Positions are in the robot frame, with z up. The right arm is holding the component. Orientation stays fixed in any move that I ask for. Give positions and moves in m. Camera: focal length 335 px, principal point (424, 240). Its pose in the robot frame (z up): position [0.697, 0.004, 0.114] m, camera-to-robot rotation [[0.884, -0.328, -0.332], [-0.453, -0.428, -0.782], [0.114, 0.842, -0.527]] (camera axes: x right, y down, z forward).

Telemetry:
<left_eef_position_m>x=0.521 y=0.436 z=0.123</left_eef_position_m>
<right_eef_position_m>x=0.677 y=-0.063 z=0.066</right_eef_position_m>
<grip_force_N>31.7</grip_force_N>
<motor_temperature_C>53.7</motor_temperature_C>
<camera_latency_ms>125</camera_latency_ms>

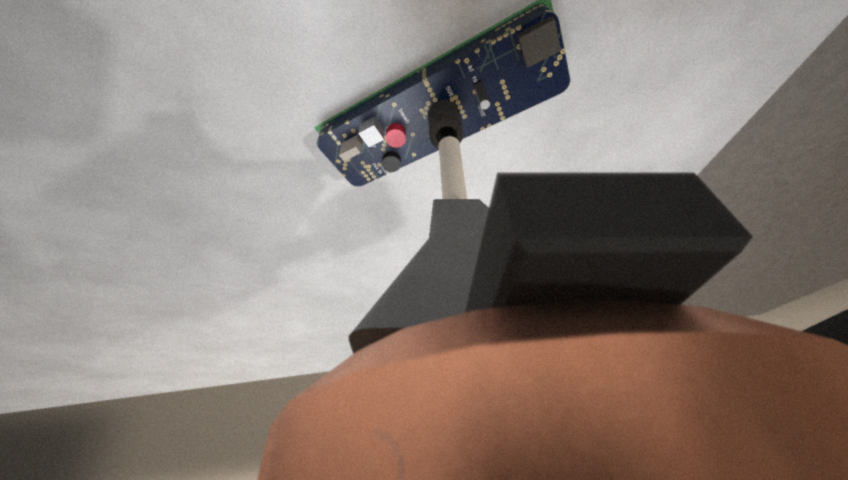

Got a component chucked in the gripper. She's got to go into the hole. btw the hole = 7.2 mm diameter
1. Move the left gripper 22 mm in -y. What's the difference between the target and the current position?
x=0.000 y=-0.022 z=0.000
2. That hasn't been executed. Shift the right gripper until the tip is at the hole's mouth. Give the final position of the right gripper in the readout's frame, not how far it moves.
x=0.676 y=-0.067 z=0.057
